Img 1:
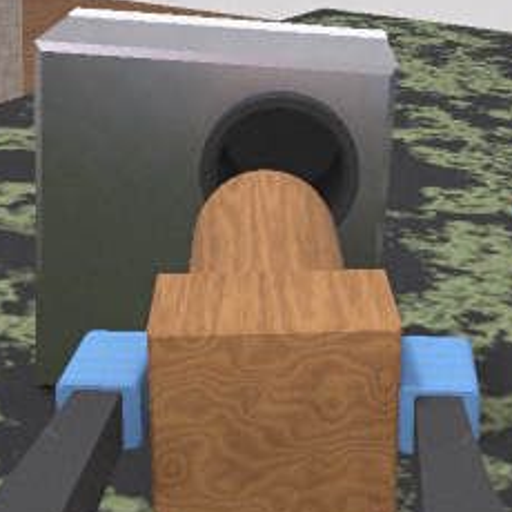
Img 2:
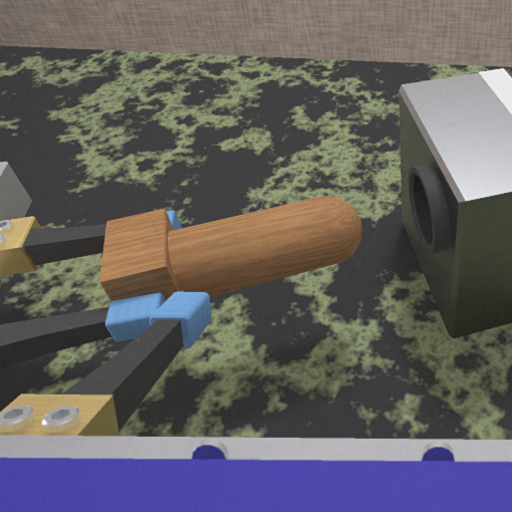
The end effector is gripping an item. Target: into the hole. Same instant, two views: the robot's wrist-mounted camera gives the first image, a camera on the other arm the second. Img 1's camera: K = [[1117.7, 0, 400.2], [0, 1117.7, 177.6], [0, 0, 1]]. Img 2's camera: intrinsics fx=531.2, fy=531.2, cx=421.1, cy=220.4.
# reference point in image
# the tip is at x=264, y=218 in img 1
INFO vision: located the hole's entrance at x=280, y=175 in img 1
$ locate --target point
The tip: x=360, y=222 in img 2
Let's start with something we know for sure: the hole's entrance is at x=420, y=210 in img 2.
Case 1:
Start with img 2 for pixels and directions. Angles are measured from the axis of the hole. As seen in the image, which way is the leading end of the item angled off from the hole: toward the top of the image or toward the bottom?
top
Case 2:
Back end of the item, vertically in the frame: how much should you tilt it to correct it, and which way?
2.1°, up
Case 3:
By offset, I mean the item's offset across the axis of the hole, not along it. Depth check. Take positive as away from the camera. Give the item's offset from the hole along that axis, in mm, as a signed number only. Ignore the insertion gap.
+3
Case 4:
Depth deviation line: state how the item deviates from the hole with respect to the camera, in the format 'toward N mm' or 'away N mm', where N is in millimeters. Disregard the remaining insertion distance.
away 3 mm
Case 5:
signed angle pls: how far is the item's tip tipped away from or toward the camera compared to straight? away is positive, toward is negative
+1.9°
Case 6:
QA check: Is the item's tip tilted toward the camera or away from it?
The tip is tilted 1.9° away from the camera.
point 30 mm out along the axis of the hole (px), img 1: x=277, y=220
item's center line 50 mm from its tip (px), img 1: x=270, y=326
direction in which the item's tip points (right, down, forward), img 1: [-0.13, -0.29, 0.95]
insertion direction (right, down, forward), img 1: [-0.08, -0.28, 0.95]
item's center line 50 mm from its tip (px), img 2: x=224, y=256
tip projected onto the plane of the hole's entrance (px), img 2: x=418, y=210
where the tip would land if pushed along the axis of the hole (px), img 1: x=267, y=183
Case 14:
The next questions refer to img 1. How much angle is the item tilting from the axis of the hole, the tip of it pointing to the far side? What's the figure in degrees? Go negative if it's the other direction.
-0.1
